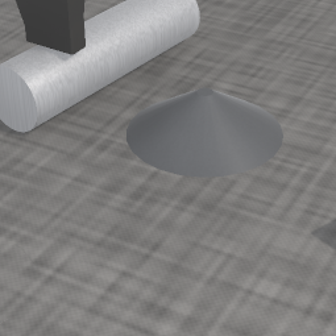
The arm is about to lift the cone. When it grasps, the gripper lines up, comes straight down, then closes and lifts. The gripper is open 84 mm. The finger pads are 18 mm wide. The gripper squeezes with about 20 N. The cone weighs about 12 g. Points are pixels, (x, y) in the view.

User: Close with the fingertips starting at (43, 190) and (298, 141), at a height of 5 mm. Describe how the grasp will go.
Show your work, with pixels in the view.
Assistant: Way in: clear.
The fingers overlap it by 3 mm from their tips.
They meet a corner or a slope.
That's too steep for friction to hold.
Answer: It slips out as the fingers close.
